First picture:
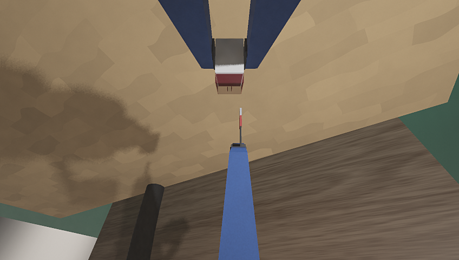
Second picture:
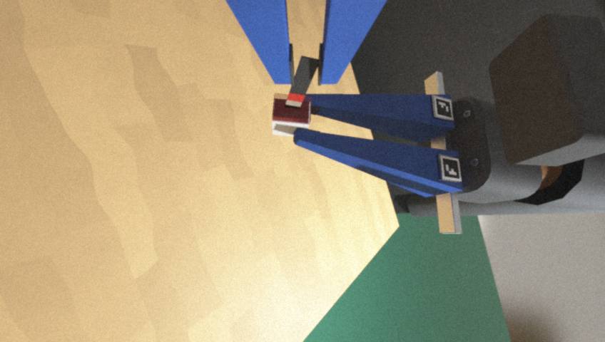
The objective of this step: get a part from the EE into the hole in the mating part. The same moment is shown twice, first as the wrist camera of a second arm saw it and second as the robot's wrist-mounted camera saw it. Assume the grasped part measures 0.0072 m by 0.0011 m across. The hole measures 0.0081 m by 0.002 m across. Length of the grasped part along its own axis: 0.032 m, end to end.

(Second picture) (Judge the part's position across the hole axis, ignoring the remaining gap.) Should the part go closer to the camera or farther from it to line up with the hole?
Farther

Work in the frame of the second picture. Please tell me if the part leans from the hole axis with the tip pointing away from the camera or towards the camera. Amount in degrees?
towards, 1 degree

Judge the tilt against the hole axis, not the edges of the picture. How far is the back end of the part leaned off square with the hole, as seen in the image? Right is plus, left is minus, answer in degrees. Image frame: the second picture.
7°

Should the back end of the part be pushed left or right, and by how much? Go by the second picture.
Left, 7°
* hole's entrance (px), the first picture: (229, 89)
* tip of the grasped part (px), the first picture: (240, 110)
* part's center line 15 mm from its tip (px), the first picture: (240, 136)
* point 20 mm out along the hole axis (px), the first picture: (229, 124)
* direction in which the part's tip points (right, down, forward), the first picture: [0.01, -0.98, 0.21]
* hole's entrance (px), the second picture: (292, 106)
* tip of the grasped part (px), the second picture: (293, 104)
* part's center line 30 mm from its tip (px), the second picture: (309, 62)
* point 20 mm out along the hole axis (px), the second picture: (295, 83)
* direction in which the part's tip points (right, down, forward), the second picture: [-0.24, 0.26, 0.94]
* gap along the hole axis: 12 mm
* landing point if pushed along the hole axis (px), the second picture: (291, 116)
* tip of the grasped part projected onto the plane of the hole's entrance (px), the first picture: (240, 89)

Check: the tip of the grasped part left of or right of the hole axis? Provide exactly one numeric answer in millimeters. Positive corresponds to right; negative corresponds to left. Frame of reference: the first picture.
+6

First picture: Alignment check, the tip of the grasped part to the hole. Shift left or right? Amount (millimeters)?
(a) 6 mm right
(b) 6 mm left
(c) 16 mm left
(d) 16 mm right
b
